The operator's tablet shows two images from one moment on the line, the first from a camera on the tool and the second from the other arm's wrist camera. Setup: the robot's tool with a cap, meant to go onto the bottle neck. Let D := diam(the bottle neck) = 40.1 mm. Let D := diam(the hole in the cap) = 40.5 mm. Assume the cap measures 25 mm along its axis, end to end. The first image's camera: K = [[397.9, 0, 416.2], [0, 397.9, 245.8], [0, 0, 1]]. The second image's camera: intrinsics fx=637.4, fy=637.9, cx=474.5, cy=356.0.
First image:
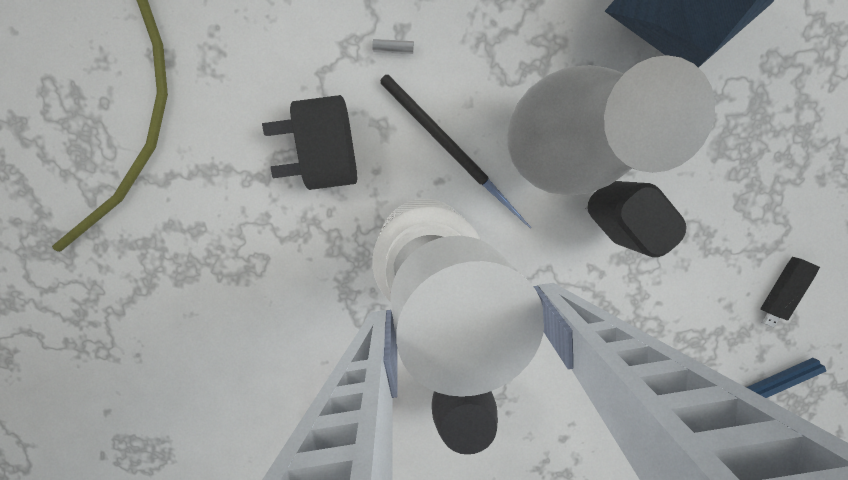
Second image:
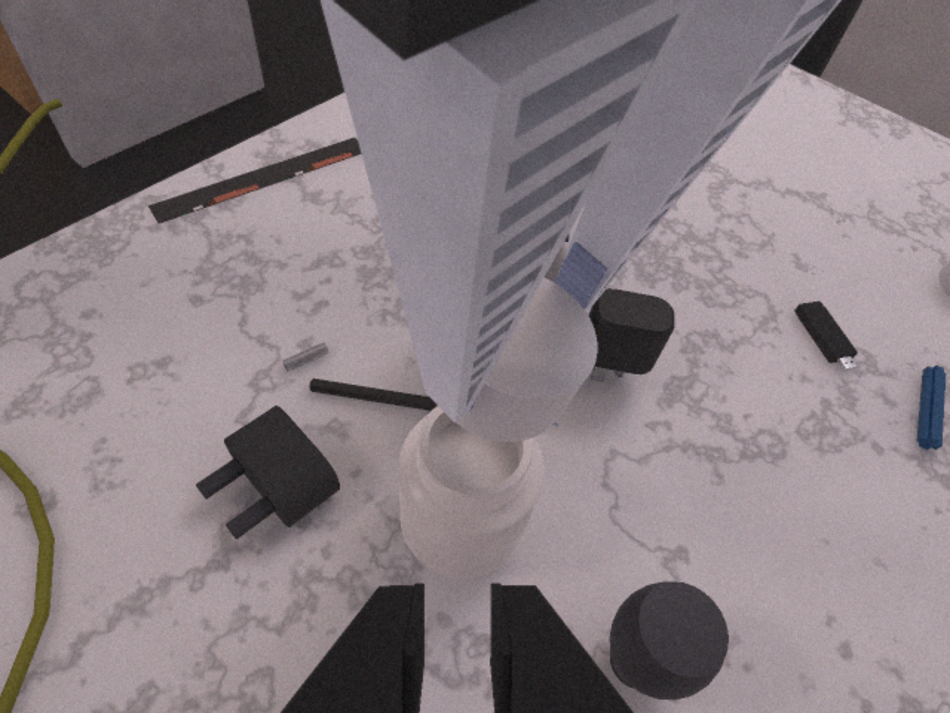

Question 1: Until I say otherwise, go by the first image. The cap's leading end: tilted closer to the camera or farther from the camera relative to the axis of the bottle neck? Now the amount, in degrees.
8° closer
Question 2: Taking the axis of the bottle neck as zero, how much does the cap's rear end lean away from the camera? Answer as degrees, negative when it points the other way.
8
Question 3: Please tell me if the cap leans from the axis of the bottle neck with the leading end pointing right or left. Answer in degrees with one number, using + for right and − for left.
-4
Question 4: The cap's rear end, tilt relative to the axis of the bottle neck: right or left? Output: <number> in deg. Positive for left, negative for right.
-4
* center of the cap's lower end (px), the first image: (453, 295)
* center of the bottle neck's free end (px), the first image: (430, 272)
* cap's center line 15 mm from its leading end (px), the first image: (463, 316)
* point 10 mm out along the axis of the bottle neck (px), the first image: (432, 279)
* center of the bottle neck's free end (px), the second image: (476, 443)
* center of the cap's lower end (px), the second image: (498, 377)
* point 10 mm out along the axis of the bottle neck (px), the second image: (478, 428)
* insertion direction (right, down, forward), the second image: [-0.08, 0.58, 0.81]
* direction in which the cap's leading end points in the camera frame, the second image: [-0.23, 0.54, 0.81]
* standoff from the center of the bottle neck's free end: 34.4 mm
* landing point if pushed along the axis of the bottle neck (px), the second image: (487, 432)
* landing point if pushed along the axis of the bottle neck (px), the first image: (444, 270)
